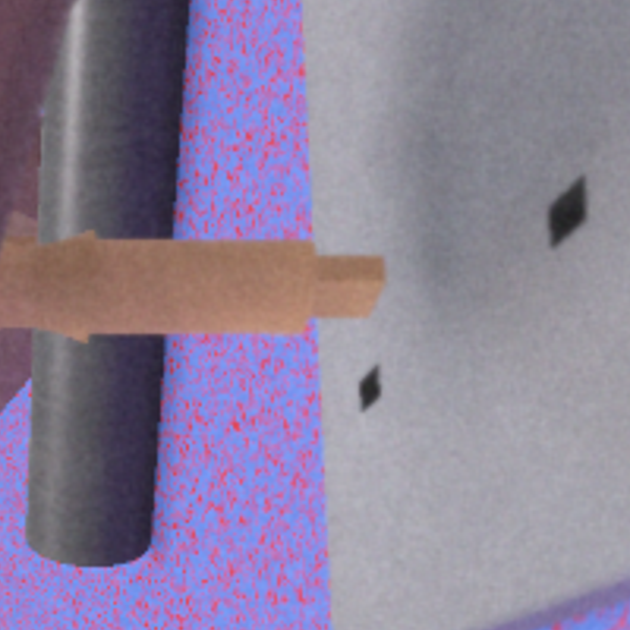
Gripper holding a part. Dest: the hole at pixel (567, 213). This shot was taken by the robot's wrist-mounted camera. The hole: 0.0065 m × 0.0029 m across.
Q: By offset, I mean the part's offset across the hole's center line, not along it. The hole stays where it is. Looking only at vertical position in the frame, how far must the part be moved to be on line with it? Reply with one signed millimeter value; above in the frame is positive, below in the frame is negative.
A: +5 mm
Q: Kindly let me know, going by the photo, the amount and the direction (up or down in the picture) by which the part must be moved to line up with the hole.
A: Up, 5 mm
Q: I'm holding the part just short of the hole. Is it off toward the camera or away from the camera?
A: It's off away from the camera.
